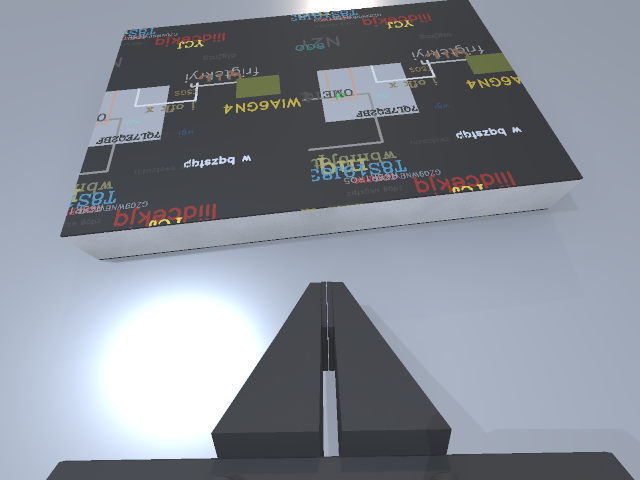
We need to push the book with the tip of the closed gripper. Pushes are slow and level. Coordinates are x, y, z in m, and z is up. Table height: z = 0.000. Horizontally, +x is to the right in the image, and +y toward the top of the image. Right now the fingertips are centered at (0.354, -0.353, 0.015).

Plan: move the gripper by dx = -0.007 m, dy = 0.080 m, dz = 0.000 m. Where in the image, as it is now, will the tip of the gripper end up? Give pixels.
(310, 139)

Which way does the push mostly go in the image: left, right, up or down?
up

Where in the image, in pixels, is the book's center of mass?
(311, 109)

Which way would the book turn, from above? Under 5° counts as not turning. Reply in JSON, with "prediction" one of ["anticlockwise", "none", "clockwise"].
{"prediction": "none"}

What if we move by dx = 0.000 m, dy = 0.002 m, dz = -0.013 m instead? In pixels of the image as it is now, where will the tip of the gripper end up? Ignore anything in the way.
(327, 305)

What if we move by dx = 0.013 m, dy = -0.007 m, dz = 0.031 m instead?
(376, 294)

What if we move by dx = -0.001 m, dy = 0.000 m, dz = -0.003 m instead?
(325, 303)
